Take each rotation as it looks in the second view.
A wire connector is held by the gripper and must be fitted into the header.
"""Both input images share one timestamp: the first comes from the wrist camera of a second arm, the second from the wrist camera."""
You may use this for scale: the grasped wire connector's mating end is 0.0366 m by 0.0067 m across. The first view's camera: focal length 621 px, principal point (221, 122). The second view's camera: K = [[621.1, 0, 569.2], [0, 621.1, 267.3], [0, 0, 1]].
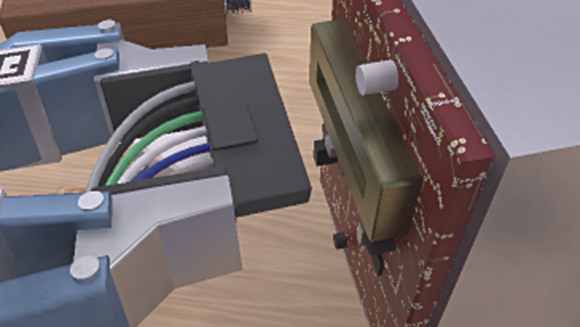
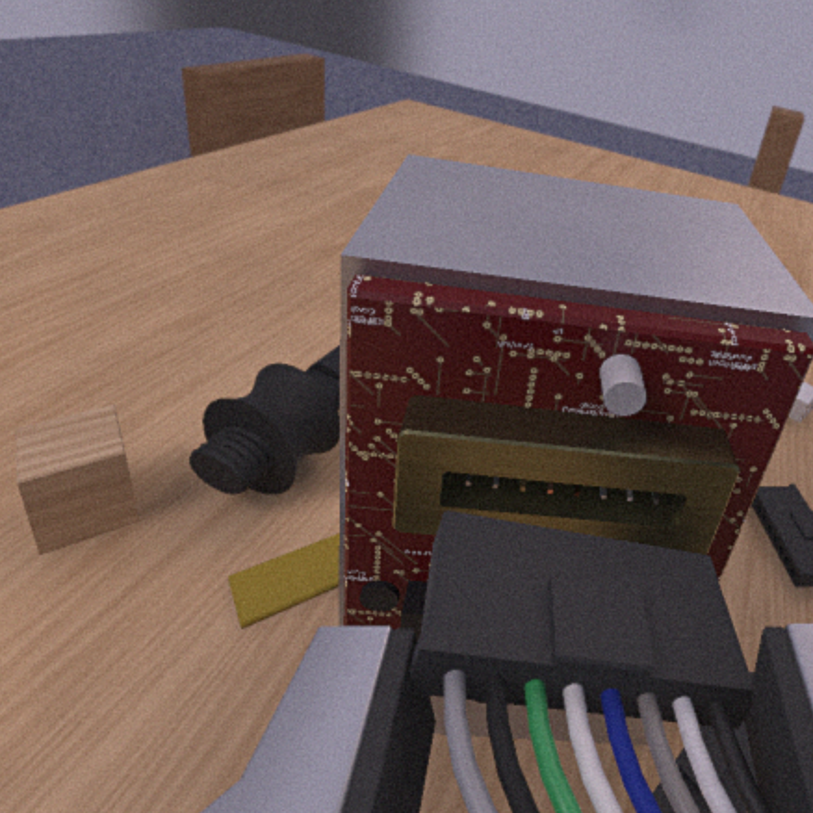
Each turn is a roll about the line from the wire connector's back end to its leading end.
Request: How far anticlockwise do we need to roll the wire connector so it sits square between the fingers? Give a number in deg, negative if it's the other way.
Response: 20
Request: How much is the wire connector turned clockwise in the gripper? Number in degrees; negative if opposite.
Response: 20
